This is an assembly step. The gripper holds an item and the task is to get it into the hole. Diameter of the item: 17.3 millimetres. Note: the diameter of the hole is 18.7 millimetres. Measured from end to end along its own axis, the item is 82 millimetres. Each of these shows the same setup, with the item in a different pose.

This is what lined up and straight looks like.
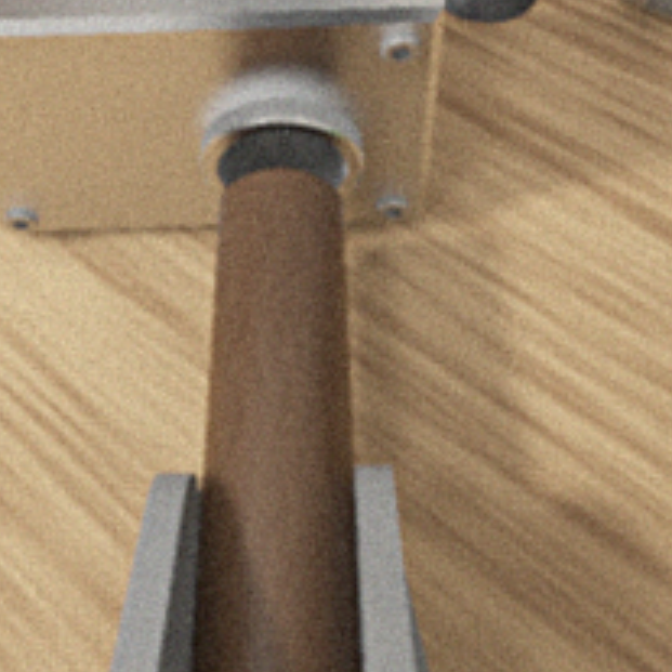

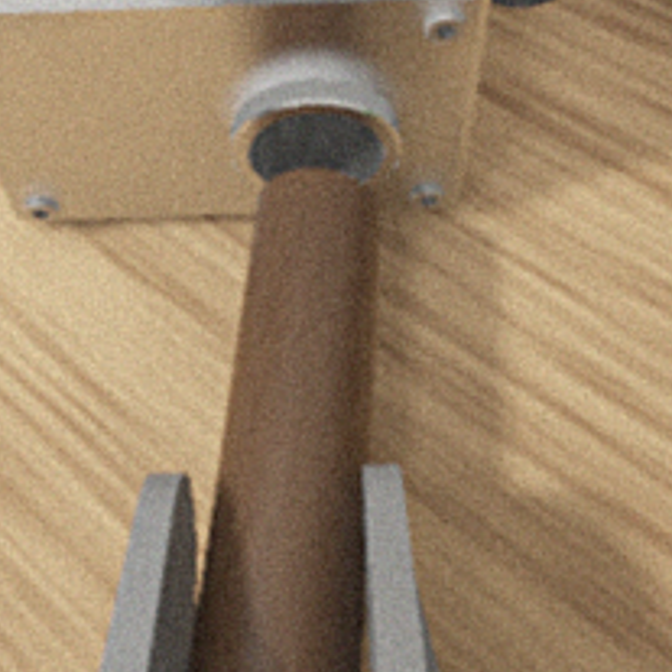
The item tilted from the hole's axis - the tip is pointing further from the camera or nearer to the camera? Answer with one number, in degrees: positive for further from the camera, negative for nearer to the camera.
-0.3

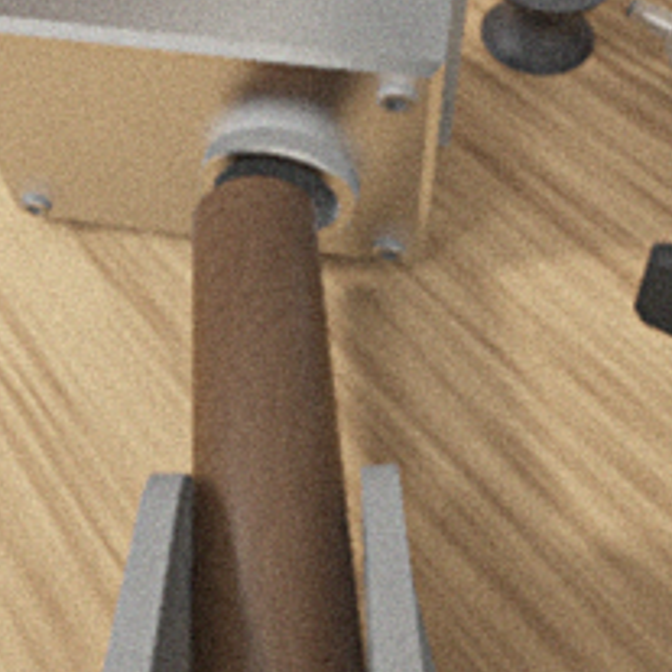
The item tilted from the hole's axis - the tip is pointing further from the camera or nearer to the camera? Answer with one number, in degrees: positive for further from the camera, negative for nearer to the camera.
5.6

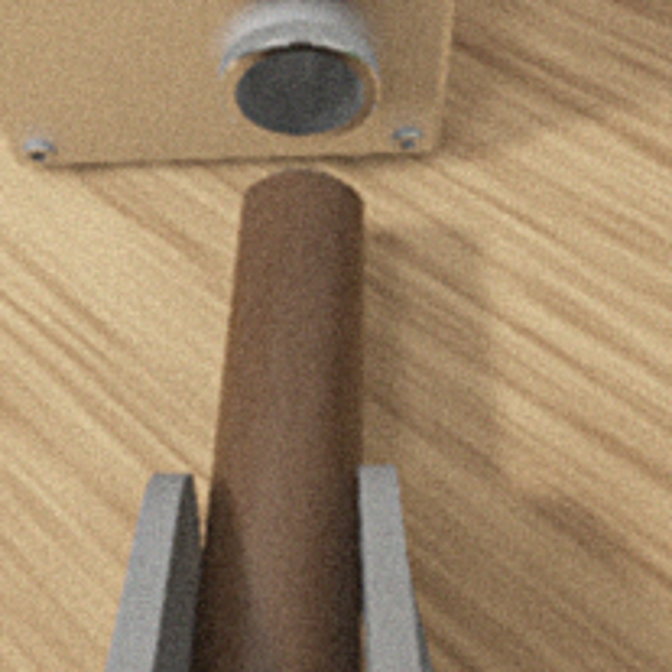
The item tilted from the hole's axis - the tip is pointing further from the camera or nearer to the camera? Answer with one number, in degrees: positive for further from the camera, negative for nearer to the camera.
0.3

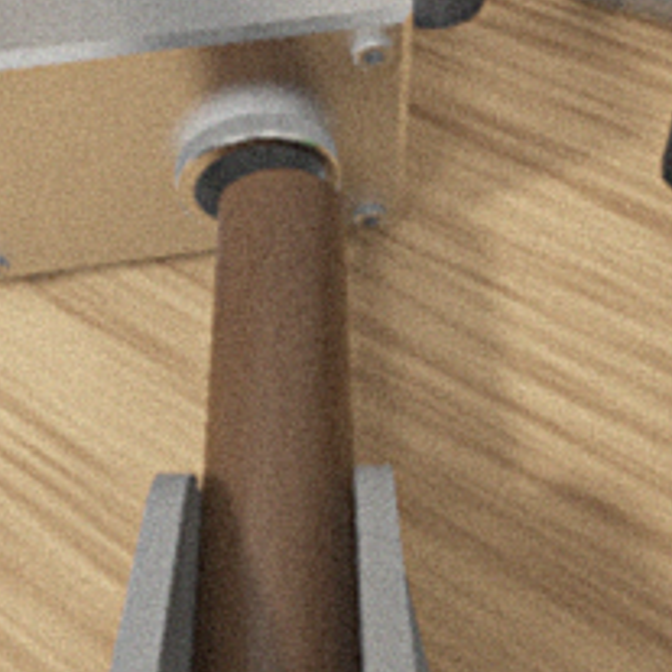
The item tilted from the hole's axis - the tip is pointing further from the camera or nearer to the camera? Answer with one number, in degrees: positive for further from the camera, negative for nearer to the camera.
-1.9

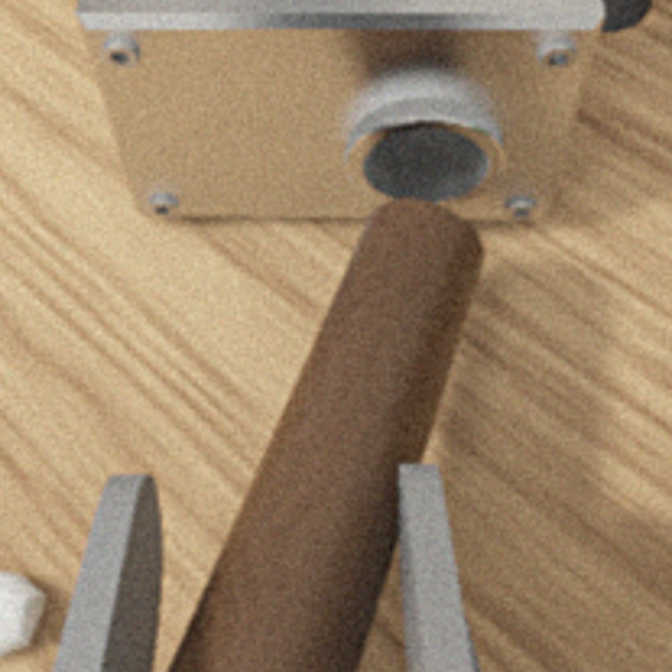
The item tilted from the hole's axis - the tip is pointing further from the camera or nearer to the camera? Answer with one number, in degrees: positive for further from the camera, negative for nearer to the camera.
10.3

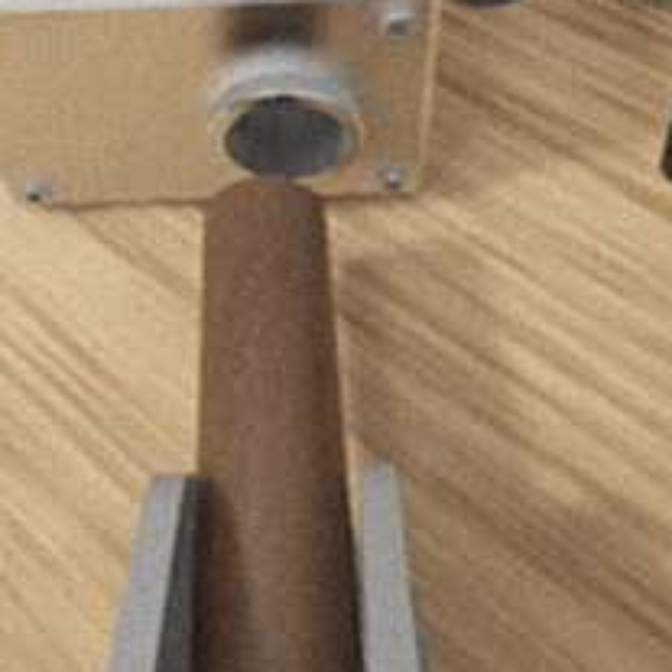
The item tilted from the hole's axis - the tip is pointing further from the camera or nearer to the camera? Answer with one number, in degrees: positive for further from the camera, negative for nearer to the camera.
3.1

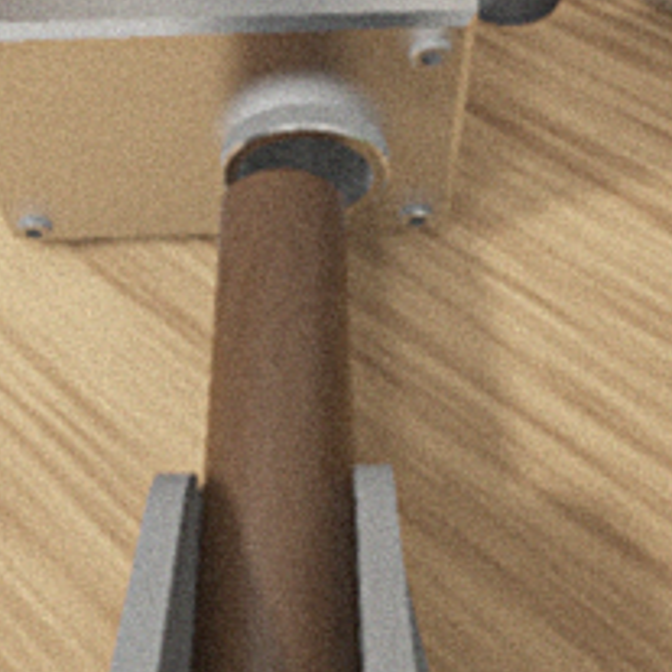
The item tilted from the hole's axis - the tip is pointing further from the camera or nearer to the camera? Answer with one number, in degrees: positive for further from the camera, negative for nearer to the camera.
0.0
